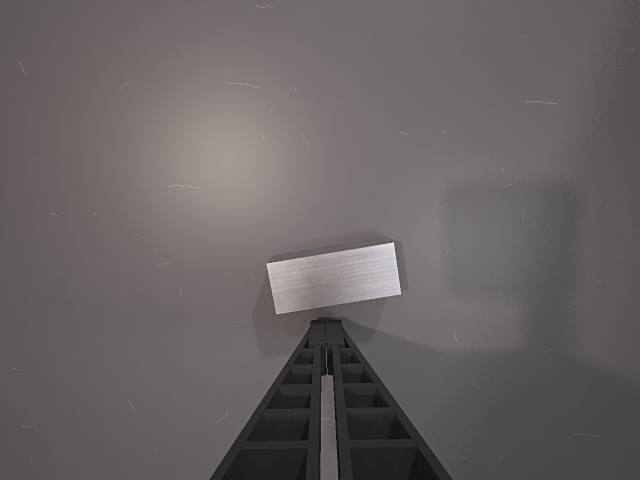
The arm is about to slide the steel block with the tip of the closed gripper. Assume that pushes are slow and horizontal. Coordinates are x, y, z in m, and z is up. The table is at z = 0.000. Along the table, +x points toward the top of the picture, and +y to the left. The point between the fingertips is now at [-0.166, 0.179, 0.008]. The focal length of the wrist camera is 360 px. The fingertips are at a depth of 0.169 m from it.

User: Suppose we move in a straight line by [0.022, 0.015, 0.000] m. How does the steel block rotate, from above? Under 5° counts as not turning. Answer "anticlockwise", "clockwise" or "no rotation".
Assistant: clockwise

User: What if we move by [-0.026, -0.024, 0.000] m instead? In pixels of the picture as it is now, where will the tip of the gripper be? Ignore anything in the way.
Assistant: [376, 385]

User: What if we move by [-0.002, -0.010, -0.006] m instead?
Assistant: [346, 333]

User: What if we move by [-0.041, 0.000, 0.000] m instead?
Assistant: [326, 414]

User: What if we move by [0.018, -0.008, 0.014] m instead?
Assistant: [344, 306]
